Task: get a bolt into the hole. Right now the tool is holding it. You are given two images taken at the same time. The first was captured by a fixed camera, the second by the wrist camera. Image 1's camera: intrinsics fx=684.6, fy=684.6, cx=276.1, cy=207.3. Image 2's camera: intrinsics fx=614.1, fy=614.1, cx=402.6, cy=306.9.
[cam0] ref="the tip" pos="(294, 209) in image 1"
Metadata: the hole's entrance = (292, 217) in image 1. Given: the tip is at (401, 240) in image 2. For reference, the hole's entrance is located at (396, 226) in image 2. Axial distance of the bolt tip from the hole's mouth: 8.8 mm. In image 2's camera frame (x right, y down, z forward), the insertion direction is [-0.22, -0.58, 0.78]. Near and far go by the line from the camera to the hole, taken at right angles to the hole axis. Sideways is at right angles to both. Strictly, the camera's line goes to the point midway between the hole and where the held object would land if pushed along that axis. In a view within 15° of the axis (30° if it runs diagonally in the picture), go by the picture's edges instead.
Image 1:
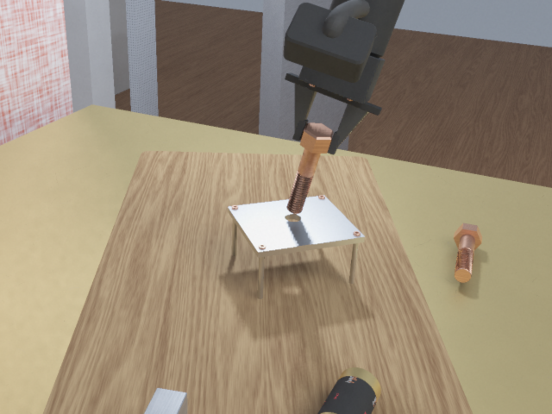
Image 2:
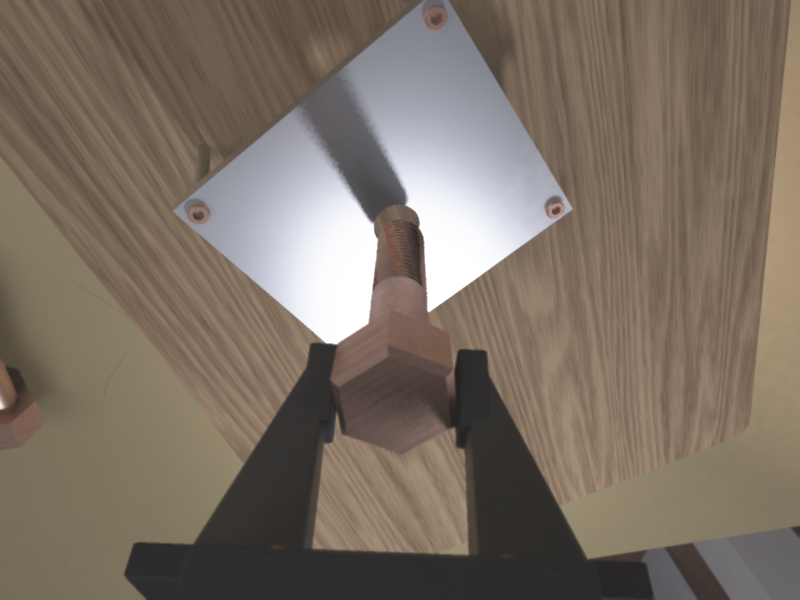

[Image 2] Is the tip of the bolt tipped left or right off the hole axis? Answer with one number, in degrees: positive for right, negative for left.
+9

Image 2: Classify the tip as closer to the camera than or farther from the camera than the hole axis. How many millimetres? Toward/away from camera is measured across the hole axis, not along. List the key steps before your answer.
Image 2: tip at (401, 240), hole at (396, 226)
Image 1: tip at (294, 209), hole at (292, 217)
Let g be the gap along the axis, d the offset away from image 2's camera, and s the offset to the right in image 2
s ≈ -0.7 mm
In image 2 it looks 5.0 mm out along the axis: 0.52 g + 0.86 d = 5.0
In image 1 it looks 8.1 mm out along the axis: 0.89 g + 0.45 d - 0.07 s = 8.1
Solving: g = 8.8 mm, d = 0.5 mm
Answer: 0.5 mm farther

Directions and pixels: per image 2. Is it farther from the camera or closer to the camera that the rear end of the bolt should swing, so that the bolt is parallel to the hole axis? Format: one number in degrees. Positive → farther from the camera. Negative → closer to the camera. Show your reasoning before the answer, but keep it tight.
Tip at (401, 240)
50 mm back along its center line: (398, 313)
If it were straight, that would be at (441, 332)
The difference has a component of 30.6 px closer to the camera
At about 2.88 px/mm, that's 30.6 / 2.88 = 10.6 mm
Its rear end leans asin(10.6 / 50) = 12° that way, so its tip points farther from the camera
Answer: +12

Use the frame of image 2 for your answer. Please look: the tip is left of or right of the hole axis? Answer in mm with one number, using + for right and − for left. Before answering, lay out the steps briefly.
Tip at (401, 240), hole at (396, 226)
Gap along the axis ≈ 8.8 mm
Pushed straight in, it lands at (395, 228)
Its miss has a component of 2.0 px left
Scale that way ≈ 2.91 px/mm
Offset = 2.0 / 2.91 = 0.7 mm
Answer: -0.7

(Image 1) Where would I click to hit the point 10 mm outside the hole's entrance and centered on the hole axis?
(293, 208)

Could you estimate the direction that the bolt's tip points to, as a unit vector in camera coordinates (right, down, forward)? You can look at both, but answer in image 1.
[-0.23, 0.77, 0.60]

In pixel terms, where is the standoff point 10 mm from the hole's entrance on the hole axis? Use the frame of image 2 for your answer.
(403, 240)

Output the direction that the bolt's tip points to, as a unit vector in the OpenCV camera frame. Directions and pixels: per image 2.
[0.01, -0.48, 0.88]

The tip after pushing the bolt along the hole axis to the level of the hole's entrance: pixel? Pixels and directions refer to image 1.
(293, 217)

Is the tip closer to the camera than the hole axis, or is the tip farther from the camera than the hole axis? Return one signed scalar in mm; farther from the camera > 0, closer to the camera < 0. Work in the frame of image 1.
+0.6
